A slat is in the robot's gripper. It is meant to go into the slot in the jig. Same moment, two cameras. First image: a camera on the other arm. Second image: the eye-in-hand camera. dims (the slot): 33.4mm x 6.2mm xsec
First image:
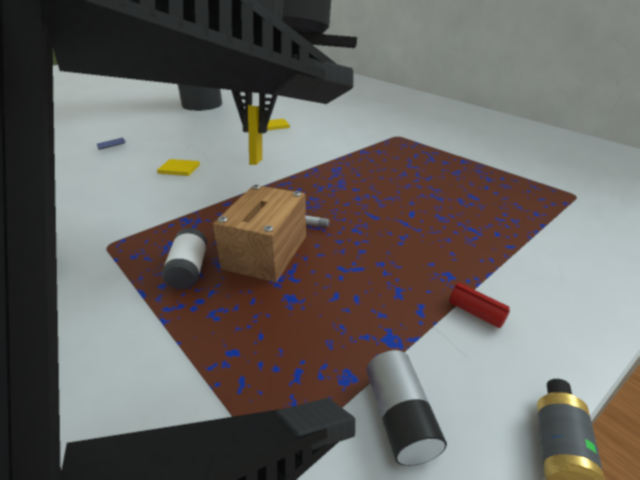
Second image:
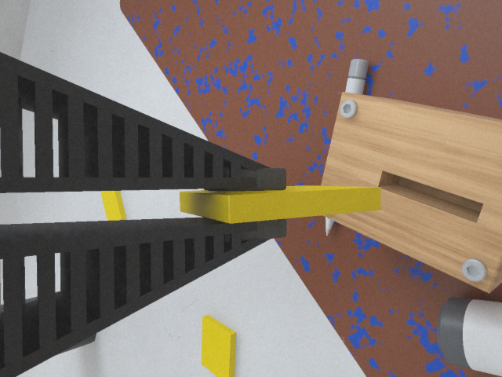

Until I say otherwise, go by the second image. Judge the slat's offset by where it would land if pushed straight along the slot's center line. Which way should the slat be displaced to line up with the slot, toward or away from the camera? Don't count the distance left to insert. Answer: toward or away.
toward
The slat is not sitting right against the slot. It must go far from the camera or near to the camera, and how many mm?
Near to the camera, by 8 mm.
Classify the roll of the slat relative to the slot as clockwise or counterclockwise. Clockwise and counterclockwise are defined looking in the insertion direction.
counterclockwise
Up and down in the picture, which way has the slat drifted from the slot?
Up
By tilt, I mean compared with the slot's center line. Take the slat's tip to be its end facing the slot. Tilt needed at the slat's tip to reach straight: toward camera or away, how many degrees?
Away, 16°
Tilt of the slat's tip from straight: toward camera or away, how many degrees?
Toward, 16°
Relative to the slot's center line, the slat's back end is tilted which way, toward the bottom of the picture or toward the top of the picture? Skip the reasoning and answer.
up
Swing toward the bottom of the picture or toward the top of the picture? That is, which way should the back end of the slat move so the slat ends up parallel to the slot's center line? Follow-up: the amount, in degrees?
5° down
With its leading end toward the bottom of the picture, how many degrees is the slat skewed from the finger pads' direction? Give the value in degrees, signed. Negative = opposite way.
-2
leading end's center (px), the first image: (256, 162)
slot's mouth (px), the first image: (255, 211)
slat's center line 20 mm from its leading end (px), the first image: (255, 134)
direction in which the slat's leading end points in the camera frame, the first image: [-0.04, 0.95, 0.32]
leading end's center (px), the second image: (337, 196)
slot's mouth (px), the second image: (425, 194)
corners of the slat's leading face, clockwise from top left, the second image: (302, 185), (381, 187), (381, 210), (303, 203)
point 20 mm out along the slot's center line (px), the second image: (396, 201)
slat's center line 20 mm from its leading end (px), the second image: (274, 200)
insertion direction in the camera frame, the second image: [0.72, -0.09, 0.68]
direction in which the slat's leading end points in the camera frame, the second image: [0.89, -0.04, 0.45]
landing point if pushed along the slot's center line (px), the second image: (400, 185)
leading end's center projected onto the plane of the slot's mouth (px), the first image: (260, 205)
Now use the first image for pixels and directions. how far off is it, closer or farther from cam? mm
farther, 8 mm
